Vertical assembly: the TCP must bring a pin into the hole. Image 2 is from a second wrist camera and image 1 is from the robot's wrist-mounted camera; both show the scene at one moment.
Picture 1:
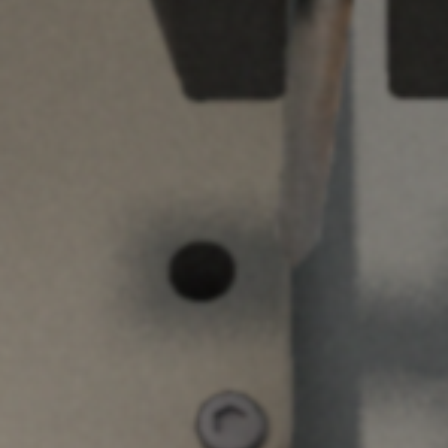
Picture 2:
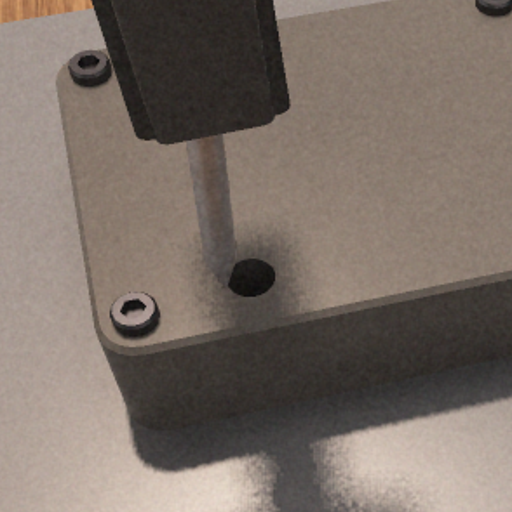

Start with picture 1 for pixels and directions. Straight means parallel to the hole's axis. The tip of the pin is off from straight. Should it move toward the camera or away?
away
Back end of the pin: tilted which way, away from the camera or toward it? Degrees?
Away from the camera, 3°
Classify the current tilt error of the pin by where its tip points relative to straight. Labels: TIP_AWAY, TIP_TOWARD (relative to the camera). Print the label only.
TIP_TOWARD
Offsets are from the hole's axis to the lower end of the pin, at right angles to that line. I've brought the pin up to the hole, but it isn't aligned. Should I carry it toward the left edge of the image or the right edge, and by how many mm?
The left edge, 8 mm
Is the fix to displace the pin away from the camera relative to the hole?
Yes
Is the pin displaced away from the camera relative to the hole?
No
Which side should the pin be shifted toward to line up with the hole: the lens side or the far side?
the far side
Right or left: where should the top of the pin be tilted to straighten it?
left
